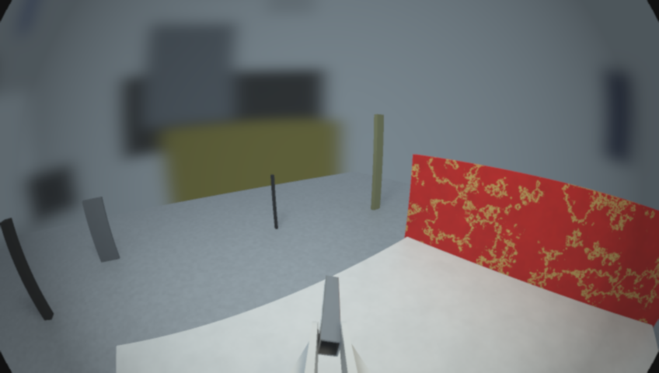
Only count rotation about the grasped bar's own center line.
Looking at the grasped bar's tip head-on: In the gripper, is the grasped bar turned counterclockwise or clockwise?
Counterclockwise
